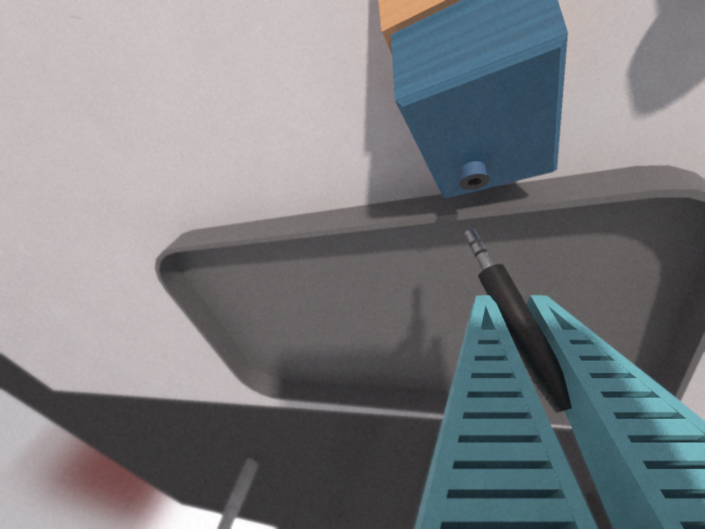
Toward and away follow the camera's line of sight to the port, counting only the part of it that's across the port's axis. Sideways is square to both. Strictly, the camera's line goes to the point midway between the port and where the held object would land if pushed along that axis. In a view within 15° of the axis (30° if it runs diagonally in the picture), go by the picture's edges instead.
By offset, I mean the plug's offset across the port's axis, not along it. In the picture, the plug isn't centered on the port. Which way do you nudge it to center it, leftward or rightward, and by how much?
Rightward, 3.3 mm

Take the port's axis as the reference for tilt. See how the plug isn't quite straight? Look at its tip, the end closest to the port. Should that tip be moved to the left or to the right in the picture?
Right

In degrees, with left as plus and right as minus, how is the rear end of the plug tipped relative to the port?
-17.7°

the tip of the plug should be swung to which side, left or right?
right

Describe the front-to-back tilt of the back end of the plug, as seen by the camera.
Leaning toward the camera

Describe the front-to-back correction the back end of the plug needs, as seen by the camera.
Leaning away from the camera

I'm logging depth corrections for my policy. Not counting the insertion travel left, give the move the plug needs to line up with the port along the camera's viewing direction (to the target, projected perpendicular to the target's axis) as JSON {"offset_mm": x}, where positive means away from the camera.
{"offset_mm": -6.8}

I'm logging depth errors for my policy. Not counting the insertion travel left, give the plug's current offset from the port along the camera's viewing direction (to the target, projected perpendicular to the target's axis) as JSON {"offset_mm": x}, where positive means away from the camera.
{"offset_mm": 6.8}

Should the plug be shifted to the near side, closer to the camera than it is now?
Yes
